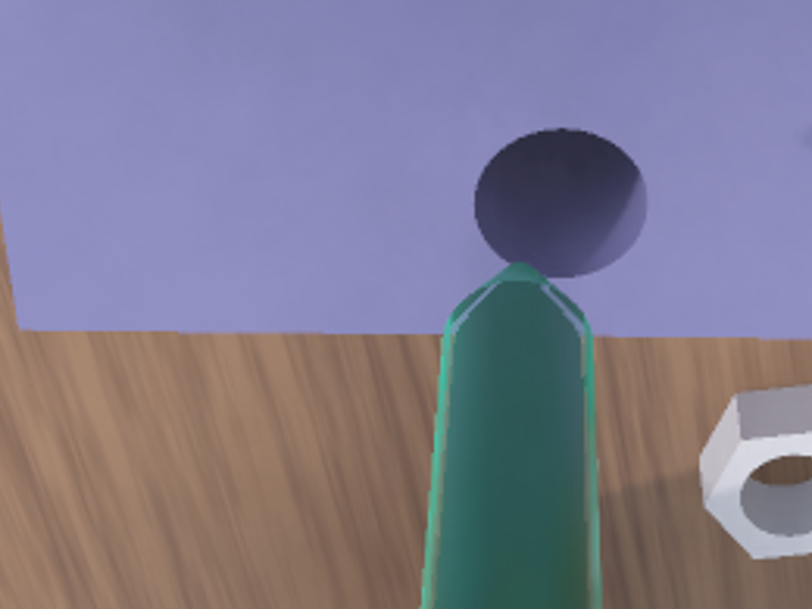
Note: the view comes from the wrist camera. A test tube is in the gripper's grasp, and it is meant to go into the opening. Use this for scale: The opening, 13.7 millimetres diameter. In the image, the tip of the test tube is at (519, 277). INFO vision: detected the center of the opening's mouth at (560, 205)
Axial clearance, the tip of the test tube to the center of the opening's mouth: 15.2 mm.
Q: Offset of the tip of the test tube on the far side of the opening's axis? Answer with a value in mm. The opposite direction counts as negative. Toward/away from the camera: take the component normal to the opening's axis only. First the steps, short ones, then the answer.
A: Tip at (519, 277), opening at (560, 205)
Gap along the axis ≈ 15.2 mm
Pushed straight in, it lands at (520, 171)
Its miss has a component of 33.8 px closer to the camera
Scale that way ≈ 11.02 px/mm
Offset = 33.8 / 11.02 = 3.1 mm
So: -3.1
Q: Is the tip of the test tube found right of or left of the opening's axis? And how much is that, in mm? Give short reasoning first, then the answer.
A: Tip at (519, 277), opening at (560, 205)
Gap along the axis ≈ 15.2 mm
Pushed straight in, it lands at (520, 171)
Its miss has a component of 40.1 px left
Scale that way ≈ 12.76 px/mm
Offset = 40.1 / 12.76 = 3.1 mm
So: left, 3.1 mm
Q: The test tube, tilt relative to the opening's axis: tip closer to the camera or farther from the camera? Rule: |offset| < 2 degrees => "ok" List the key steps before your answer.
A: If it were straight, the test tube would be seen about 33° from end-on
It's seen about 30° from end-on
Its back end leans 33 - 30 = 3° closer to the camera, so its tip points farther from the camera
So: farther
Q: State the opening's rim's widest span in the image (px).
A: 174 px
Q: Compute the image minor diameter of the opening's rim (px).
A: 148 px
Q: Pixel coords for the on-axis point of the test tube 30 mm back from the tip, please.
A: (513, 525)
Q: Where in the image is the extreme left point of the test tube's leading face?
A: (501, 278)
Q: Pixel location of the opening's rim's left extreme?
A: (474, 205)
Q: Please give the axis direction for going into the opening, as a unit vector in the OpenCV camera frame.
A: [0.00, -0.58, 0.81]
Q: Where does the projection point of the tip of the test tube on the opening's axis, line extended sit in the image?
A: (562, 313)
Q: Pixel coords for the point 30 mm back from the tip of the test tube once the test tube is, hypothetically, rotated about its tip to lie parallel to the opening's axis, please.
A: (516, 546)
